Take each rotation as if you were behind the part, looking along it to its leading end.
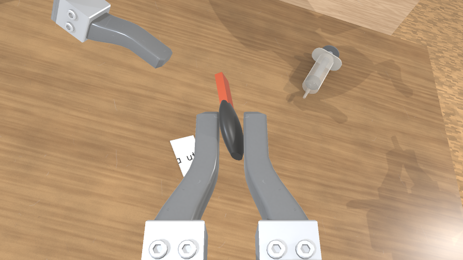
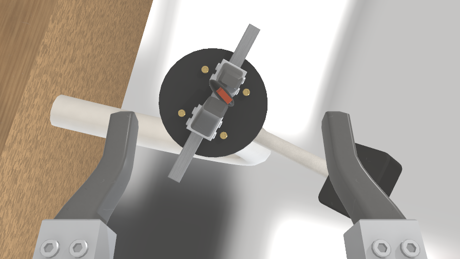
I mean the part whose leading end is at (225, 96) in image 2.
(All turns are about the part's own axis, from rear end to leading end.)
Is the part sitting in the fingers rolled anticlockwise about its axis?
yes
